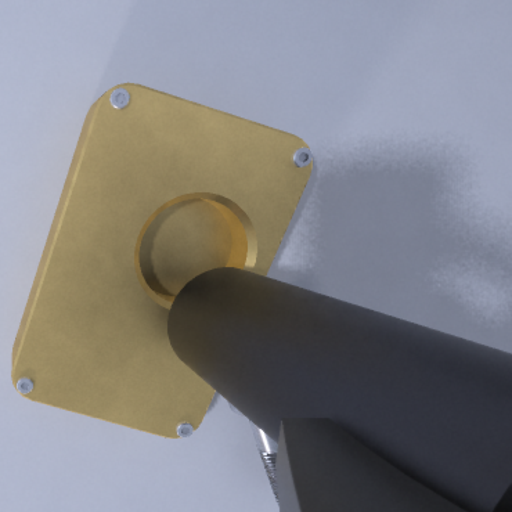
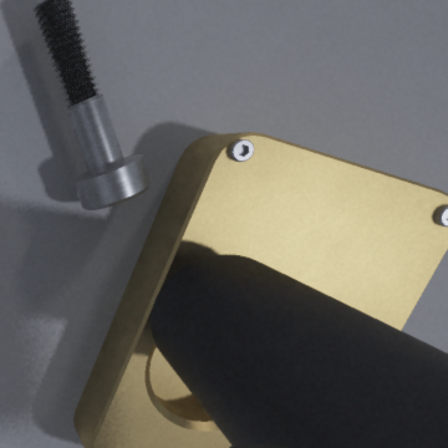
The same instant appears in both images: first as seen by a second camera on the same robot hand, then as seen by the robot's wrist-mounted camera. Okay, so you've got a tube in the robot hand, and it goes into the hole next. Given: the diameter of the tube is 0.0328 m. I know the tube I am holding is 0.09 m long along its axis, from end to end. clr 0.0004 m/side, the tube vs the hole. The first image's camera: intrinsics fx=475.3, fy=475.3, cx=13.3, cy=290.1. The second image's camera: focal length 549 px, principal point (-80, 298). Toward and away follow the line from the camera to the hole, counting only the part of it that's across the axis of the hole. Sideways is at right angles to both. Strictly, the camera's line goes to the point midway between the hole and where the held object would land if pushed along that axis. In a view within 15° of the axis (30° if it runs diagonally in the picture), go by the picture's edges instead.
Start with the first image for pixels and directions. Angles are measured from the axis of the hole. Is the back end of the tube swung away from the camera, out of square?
Yes
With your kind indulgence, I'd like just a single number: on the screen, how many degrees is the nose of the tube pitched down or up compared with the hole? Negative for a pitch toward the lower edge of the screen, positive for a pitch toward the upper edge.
-4°
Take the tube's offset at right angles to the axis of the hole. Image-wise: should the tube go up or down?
Up
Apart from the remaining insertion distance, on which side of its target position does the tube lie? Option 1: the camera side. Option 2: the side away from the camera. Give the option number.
2
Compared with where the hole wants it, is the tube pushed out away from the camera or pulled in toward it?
Pushed out
